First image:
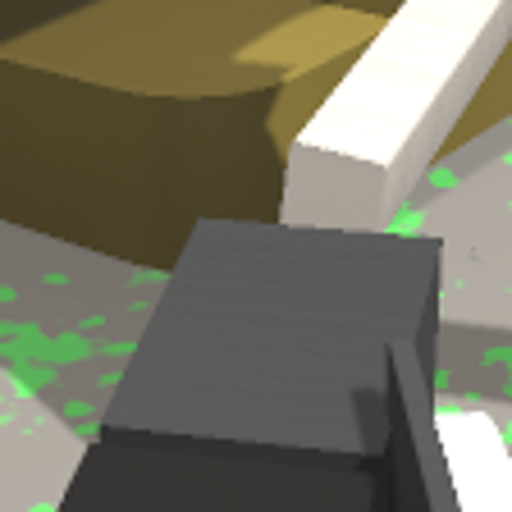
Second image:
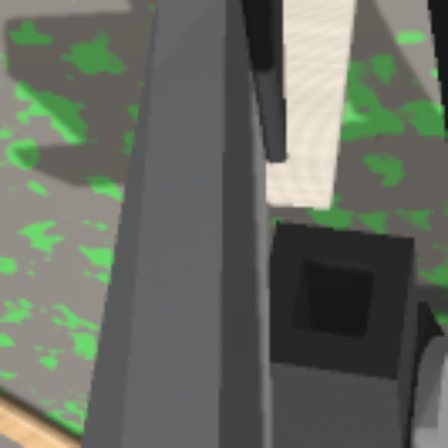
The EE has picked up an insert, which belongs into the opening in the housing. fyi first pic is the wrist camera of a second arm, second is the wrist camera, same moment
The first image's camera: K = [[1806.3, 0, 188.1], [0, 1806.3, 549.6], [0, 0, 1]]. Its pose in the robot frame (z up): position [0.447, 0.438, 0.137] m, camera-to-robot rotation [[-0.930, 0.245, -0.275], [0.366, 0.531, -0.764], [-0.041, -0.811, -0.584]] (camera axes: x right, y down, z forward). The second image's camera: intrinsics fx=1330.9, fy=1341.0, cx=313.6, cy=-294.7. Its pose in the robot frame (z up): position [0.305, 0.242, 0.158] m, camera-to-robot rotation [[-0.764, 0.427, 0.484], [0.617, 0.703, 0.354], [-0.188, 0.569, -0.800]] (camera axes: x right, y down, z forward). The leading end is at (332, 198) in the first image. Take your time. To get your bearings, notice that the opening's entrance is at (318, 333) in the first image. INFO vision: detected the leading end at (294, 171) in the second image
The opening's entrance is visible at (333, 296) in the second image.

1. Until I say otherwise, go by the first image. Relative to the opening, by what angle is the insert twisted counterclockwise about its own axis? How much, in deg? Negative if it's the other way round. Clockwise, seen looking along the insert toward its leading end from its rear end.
7
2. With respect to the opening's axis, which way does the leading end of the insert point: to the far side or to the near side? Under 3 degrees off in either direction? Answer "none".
none
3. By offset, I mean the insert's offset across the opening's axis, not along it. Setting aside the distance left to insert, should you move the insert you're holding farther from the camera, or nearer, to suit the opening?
Nearer
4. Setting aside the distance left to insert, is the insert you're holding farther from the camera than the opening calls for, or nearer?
Farther
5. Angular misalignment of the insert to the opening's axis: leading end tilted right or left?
left
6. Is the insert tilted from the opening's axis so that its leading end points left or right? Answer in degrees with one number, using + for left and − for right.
8
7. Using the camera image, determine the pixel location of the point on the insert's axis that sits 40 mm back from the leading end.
(461, 18)
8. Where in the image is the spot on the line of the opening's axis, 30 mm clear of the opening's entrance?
(388, 135)
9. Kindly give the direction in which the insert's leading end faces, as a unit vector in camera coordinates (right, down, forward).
[-0.36, 0.56, -0.74]
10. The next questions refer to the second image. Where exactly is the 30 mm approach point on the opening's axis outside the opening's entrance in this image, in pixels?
(315, 133)
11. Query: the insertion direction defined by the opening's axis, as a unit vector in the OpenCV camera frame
[0.07, 0.79, 0.61]
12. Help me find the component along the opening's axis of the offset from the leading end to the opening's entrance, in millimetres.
21.2 mm
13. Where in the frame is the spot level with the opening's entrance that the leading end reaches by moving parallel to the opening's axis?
(309, 282)
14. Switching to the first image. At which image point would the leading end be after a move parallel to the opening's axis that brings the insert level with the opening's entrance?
(276, 344)
